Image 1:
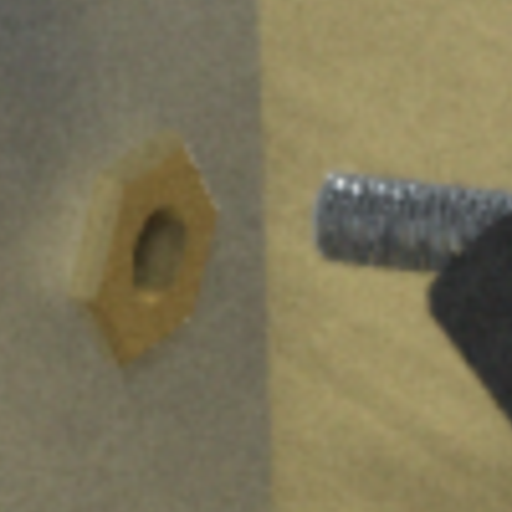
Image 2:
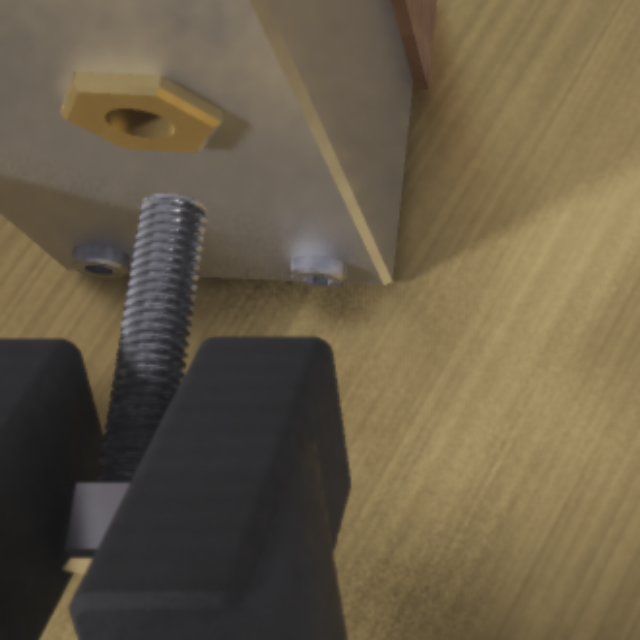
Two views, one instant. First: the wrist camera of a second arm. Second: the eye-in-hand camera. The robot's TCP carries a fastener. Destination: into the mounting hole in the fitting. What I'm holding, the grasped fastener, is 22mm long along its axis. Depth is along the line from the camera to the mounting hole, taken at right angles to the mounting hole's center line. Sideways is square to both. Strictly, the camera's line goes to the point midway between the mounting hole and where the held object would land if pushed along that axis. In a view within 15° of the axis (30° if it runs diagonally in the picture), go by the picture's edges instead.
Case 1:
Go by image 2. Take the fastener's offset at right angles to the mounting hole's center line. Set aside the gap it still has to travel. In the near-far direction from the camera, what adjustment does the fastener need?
Move it farther from the camera.
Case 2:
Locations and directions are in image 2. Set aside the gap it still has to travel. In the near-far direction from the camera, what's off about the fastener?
It's too near the camera.
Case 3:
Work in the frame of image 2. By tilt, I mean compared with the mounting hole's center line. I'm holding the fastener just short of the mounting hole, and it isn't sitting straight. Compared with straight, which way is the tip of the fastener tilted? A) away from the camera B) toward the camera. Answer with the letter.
A
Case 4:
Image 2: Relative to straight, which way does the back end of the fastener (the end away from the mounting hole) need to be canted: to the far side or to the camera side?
Far side
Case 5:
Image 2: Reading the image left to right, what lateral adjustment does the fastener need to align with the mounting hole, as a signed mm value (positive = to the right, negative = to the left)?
-3 mm
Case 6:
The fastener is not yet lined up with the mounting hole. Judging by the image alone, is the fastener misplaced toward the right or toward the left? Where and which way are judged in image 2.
Toward the right
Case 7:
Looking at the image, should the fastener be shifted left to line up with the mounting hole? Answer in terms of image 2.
Yes
